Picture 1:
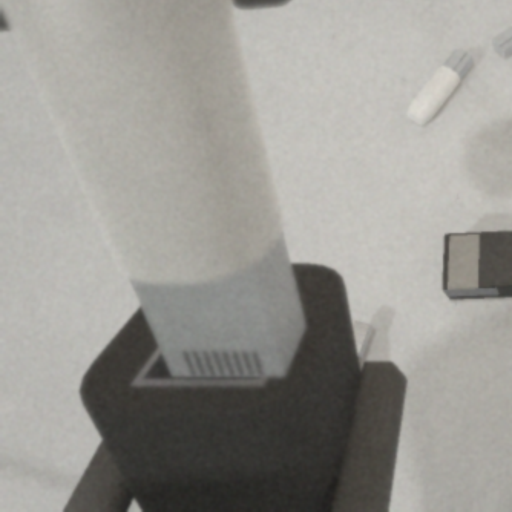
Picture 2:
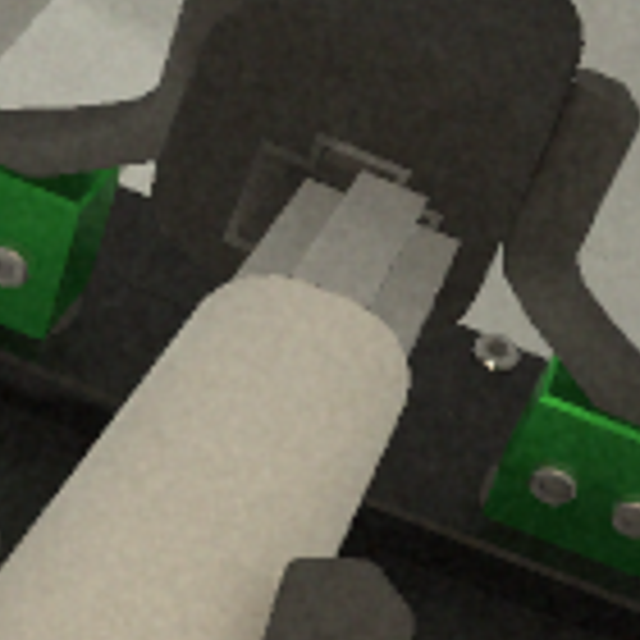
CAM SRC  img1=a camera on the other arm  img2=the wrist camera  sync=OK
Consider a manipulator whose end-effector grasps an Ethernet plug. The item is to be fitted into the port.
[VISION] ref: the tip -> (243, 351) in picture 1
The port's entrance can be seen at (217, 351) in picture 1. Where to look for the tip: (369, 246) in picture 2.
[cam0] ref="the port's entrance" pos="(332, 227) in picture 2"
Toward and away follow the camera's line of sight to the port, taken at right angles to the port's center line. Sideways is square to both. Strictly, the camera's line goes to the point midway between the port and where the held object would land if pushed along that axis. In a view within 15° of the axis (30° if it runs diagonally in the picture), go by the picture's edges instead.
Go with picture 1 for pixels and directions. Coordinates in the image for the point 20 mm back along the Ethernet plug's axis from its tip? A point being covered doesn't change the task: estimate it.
(192, 199)
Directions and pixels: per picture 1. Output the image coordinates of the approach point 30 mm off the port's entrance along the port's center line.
(129, 96)
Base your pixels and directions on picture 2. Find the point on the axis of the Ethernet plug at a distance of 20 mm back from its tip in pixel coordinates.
(270, 411)
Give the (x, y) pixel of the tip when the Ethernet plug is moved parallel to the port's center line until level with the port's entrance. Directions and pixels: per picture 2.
(369, 245)
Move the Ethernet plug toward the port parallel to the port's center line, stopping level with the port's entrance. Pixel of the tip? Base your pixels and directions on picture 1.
(243, 352)
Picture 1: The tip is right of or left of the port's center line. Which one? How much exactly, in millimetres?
2.2 mm right
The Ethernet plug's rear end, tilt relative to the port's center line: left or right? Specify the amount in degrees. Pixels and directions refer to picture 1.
1° left
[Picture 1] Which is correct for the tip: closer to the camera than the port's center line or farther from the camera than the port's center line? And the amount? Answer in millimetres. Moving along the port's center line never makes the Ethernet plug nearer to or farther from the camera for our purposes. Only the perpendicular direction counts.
1.8 mm closer
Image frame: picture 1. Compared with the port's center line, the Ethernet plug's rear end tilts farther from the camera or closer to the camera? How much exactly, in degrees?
1° closer
